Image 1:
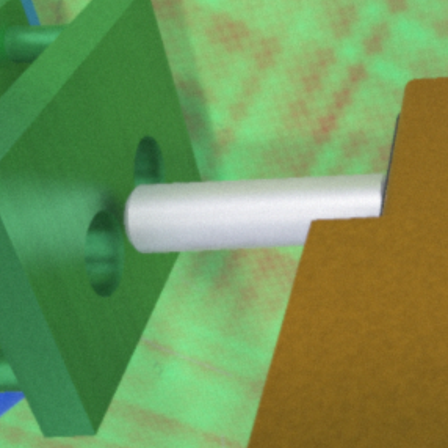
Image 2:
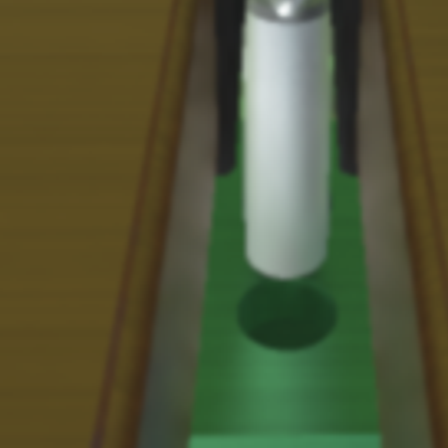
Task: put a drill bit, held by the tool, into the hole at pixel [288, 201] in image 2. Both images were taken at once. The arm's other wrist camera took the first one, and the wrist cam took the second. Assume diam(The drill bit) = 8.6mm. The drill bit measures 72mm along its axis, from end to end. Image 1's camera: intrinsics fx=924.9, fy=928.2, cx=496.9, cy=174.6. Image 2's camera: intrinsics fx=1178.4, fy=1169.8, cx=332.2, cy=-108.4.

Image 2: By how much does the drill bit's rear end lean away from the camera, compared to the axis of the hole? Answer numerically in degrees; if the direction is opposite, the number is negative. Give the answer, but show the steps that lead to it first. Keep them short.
If it were straight, the drill bit would be seen about 48° from end-on
It's seen about 48° from end-on
Its rear end leans 48 - 48 = 0°
Answer: 0
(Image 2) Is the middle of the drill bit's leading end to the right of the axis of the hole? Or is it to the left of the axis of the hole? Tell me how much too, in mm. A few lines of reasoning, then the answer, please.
Leading end at [286, 254], hole at [288, 201]
Gap along the axis ≈ 1.6 mm
Pushed straight in, it lands at [286, 266]
Its miss has a component of 1.0 px to the left
Scale that way ≈ 8.92 px/mm
Offset = 1.0 / 8.92 = 0.1 mm
Answer: Left, 0.1 mm
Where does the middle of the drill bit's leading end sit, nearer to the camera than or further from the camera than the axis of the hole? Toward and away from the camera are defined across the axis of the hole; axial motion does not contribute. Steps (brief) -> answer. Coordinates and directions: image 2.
Image 2: leading end at [286, 254], hole at [288, 201]
Image 1: leading end at [136, 219], hole at [150, 174]
Let g be the gap along the axis, d the offset away from image 2's camera, and s the offset to the right in image 2
s ≈ -0.1 mm
In image 2 it looks -5.6 mm out along the axis: 0.77 g + 0.64 d = -5.6
In image 1 it looks 5.6 mm across the axis (down is positive): -0.53 d + 0.85 s = 5.6
Solving: g = 1.6 mm, d = -10.7 mm
Answer: Nearer
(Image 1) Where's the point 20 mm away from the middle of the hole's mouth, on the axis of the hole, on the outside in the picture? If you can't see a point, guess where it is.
[295, 167]
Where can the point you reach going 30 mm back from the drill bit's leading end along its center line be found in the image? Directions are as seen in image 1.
[371, 208]
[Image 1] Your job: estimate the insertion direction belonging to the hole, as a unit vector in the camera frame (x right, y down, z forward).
[-1.00, 0.05, 0.03]
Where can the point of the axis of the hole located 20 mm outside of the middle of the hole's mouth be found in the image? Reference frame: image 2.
[289, 56]
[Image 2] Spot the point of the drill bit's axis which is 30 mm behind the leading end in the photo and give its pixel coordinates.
[288, 16]
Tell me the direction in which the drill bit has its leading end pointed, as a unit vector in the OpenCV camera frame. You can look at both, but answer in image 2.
[-0.02, 0.91, 0.42]
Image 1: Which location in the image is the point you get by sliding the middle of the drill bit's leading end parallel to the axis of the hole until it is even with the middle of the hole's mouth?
[123, 219]
